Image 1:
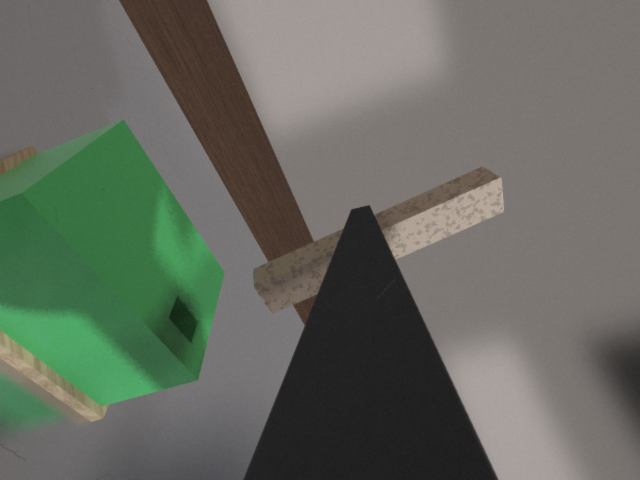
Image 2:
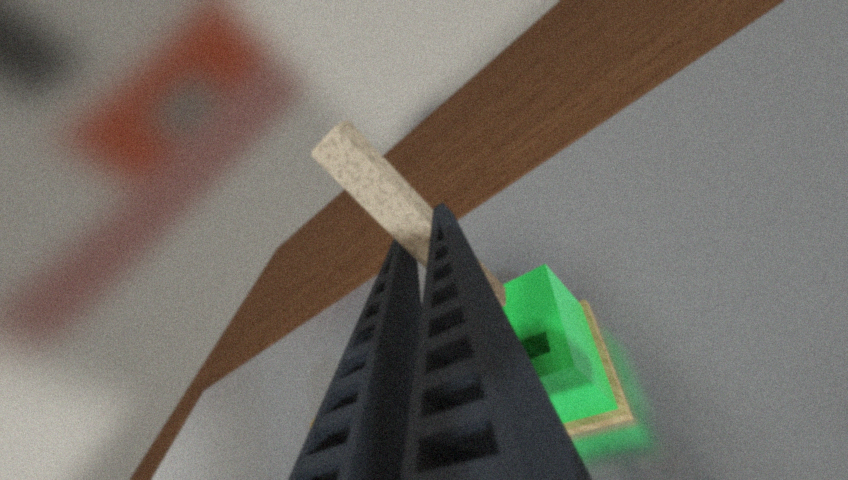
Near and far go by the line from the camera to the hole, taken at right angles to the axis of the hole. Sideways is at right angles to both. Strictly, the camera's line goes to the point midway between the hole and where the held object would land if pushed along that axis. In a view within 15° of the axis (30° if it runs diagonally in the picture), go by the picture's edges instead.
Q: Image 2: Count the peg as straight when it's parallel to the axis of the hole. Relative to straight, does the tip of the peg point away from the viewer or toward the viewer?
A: toward
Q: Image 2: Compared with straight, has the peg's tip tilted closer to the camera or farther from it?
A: Closer to the camera.
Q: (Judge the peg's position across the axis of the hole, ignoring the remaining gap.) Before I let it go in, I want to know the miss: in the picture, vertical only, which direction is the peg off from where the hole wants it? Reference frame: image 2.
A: Up
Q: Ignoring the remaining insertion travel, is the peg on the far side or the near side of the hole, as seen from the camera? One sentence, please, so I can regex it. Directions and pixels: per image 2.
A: It is on the far side.
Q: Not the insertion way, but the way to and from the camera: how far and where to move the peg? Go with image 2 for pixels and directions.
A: 2 mm closer to the camera
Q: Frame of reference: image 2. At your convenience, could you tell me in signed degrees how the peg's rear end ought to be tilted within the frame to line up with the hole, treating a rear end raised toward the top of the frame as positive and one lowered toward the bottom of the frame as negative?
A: -2°
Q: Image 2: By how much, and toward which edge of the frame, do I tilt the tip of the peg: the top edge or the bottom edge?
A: 2° toward the top edge
